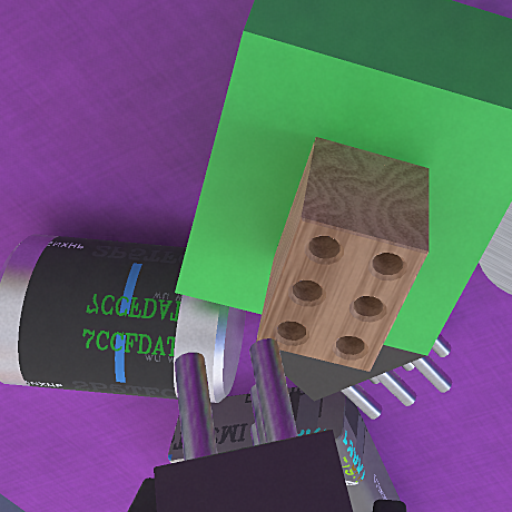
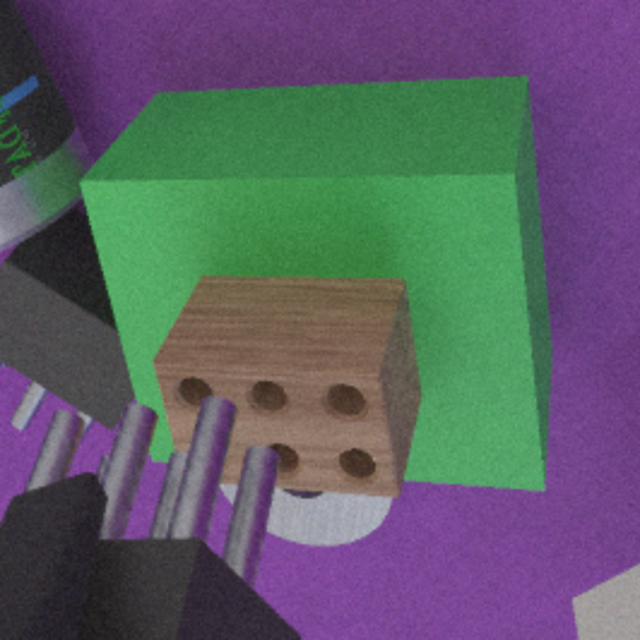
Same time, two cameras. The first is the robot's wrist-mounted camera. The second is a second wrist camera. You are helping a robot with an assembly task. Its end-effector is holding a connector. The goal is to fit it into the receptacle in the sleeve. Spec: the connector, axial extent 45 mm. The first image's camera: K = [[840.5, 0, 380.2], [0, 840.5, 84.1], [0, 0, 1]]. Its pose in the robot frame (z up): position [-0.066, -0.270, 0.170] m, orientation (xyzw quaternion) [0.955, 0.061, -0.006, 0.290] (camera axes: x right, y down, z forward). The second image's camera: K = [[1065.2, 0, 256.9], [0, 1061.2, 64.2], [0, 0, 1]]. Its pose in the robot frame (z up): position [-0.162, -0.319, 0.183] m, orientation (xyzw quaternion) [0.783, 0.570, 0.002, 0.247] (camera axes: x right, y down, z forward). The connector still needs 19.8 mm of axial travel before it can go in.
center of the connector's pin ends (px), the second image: [164, 437]
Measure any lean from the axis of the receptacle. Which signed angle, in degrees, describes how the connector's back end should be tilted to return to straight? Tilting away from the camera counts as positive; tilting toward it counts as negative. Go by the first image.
-2°
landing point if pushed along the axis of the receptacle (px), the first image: [249, 306]
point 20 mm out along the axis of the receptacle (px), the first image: [326, 392]
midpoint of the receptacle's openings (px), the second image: [274, 430]
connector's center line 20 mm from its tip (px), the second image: [120, 589]
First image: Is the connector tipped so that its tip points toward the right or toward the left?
Its tip points toward the left.
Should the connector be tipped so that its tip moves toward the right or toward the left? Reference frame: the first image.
Its tip should move toward the right.
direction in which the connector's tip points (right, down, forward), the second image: [0.20, -0.67, 0.71]
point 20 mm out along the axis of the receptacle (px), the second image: [235, 531]
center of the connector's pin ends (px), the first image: [228, 395]
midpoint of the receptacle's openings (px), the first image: [337, 301]
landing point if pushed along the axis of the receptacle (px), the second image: [211, 345]
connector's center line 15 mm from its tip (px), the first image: [241, 479]
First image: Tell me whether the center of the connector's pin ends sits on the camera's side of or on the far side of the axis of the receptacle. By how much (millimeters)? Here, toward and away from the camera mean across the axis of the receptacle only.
far side, 5 mm
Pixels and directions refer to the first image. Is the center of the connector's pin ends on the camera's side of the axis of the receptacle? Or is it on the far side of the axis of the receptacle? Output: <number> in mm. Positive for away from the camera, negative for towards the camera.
+5
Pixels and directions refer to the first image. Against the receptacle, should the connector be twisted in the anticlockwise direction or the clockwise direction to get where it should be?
clockwise
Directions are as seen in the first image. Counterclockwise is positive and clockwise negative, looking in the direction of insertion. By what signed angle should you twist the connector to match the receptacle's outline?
-13°
